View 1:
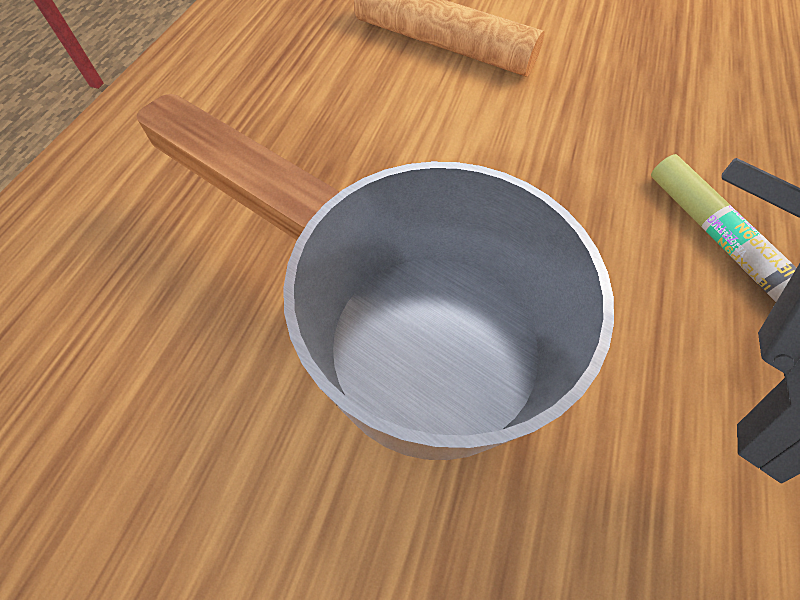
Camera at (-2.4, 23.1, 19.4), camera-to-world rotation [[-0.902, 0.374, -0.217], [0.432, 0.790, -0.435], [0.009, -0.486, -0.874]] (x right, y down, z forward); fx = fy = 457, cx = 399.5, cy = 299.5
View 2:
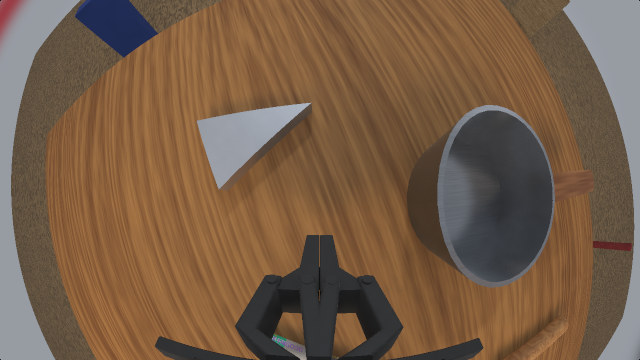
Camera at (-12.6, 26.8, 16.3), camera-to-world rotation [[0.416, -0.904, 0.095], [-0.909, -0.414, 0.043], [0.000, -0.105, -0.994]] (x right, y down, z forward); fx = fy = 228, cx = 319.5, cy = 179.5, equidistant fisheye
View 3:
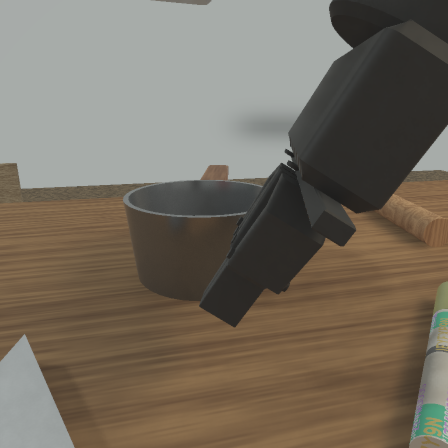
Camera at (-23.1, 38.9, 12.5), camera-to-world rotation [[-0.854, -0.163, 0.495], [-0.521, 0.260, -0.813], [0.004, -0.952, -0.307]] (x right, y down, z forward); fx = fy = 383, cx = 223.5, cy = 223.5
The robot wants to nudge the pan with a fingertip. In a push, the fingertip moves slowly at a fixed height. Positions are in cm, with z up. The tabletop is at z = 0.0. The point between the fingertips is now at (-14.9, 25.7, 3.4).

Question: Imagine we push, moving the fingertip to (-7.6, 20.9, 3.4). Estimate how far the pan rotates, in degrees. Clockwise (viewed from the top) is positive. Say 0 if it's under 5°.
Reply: 8
